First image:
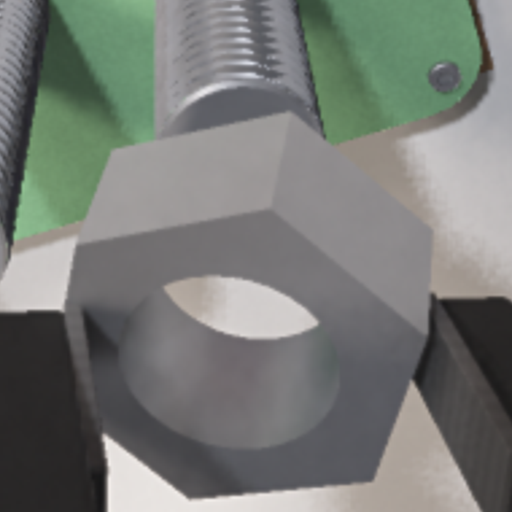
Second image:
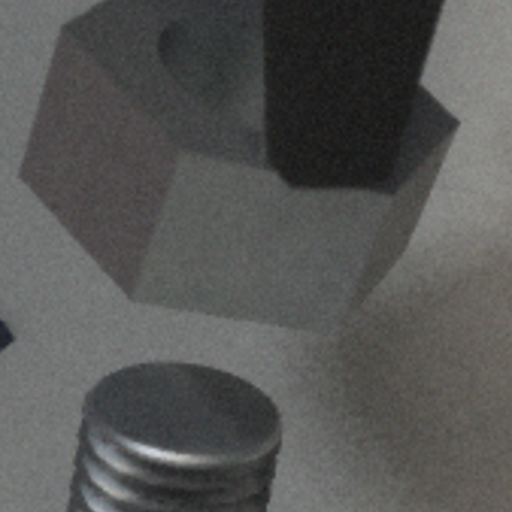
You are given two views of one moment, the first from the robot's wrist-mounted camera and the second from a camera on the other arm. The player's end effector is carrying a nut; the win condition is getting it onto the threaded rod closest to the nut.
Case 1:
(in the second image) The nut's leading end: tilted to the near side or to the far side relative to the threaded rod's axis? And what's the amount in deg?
Far side, 8.2 deg

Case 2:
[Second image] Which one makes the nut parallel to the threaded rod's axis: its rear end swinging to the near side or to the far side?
Far side

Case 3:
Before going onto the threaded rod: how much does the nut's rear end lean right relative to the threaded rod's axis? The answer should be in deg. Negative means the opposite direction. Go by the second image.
7.4

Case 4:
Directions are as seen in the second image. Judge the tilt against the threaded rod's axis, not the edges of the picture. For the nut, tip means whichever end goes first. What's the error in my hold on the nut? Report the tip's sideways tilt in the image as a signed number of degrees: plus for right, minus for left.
-7.4°
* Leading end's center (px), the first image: (250, 259)
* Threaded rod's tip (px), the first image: (240, 157)
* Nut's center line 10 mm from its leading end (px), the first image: (233, 335)
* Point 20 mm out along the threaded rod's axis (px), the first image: (252, 275)
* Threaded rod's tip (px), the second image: (187, 407)
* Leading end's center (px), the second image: (221, 219)
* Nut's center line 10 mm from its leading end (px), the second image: (258, 115)
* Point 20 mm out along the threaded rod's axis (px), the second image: (226, 191)
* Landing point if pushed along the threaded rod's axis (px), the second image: (187, 407)
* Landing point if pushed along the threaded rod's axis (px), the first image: (240, 157)

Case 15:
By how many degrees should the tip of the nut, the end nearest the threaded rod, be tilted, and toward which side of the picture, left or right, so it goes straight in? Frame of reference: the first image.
10.6° to the left

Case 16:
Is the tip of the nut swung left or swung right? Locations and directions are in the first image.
It's swung right.
